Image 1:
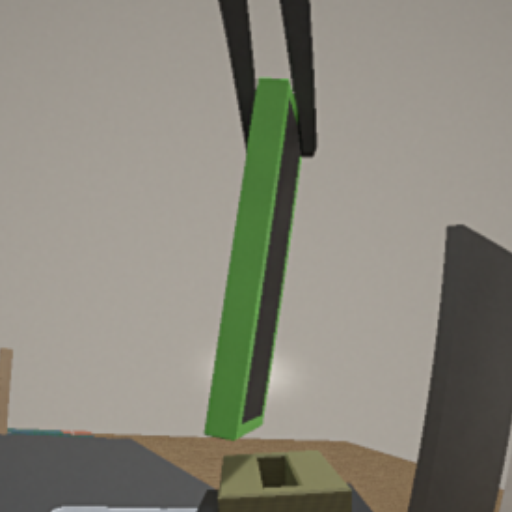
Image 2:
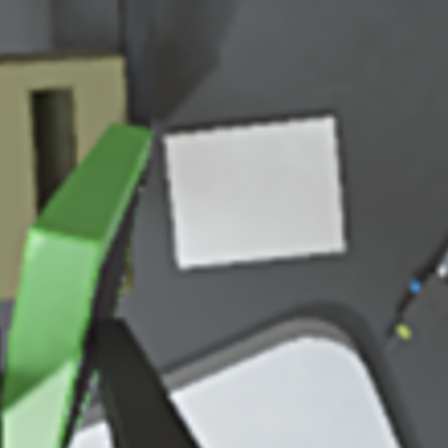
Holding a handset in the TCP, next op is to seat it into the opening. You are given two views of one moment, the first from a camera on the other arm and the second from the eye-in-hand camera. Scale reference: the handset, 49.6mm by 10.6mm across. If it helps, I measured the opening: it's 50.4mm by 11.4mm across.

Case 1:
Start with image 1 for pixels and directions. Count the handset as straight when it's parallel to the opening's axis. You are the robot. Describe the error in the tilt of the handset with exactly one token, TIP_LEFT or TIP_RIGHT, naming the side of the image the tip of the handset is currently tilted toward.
TIP_LEFT
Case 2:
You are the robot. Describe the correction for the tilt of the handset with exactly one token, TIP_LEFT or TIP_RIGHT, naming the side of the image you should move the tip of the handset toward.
TIP_RIGHT
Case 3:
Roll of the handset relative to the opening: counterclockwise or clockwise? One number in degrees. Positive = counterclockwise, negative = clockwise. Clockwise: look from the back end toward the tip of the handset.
-13
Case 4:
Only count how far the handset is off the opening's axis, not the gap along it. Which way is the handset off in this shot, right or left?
It's off to the left.
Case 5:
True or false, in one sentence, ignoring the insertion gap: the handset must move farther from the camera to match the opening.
False, it must not move farther from the camera.
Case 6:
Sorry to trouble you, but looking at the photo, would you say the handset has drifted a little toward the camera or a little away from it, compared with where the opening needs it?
away
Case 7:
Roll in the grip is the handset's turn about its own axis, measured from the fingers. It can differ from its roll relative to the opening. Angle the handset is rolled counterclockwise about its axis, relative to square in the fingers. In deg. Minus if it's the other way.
-13
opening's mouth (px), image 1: [275, 468]
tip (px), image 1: [236, 430]
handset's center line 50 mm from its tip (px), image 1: [257, 293]
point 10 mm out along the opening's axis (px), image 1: [274, 440]
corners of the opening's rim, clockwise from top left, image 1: [256, 455], [284, 454], [300, 485], [263, 487]
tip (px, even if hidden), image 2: [113, 222]
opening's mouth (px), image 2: [57, 184]
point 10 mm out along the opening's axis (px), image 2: [59, 191]
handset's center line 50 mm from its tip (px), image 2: [91, 271]
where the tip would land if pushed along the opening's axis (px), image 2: [108, 212]
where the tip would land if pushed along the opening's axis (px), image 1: [238, 465]
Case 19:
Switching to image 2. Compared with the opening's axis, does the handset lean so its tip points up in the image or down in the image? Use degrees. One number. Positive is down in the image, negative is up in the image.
-1
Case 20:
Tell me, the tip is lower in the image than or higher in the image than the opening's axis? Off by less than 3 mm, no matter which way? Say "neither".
lower
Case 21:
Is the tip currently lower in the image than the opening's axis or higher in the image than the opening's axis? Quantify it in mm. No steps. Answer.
lower, 7.3 mm
